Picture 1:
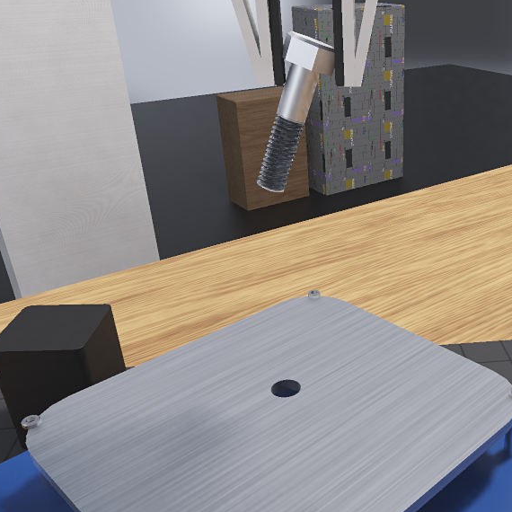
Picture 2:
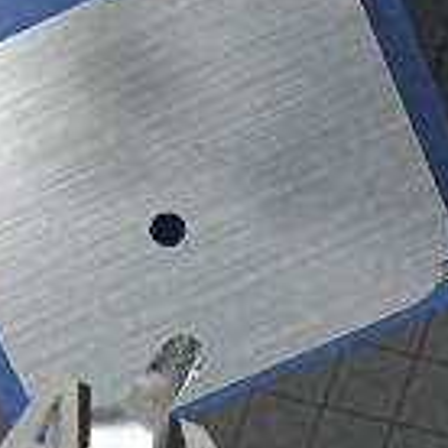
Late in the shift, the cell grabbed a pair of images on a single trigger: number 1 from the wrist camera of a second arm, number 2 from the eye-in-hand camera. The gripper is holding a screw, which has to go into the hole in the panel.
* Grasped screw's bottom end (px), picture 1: [270, 186]
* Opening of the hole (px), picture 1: [286, 388]
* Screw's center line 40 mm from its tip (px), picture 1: [313, 40]
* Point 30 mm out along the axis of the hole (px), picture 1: [278, 306]
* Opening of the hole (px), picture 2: [167, 229]
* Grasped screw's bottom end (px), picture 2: [184, 352]
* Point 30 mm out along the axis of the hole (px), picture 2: [178, 268]
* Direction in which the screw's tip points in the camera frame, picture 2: [0.35, -0.14, 0.93]
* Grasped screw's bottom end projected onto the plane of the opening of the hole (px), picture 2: [160, 245]
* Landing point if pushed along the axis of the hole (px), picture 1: [288, 379]
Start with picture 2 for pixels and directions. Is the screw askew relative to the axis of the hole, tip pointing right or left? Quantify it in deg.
Right, 19°
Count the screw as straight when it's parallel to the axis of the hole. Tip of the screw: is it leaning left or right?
Right.
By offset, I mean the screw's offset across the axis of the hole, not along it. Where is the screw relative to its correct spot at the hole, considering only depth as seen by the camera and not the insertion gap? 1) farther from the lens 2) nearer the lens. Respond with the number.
1
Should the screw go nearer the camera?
Yes
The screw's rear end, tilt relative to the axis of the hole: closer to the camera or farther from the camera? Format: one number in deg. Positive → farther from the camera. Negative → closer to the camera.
-8
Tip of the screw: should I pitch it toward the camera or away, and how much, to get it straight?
Toward, 8°
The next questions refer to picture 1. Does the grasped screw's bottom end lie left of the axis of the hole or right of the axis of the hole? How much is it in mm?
Right, 0.9 mm
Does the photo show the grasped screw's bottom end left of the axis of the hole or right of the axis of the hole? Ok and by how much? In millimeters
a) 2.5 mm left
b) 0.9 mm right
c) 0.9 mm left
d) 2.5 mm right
b
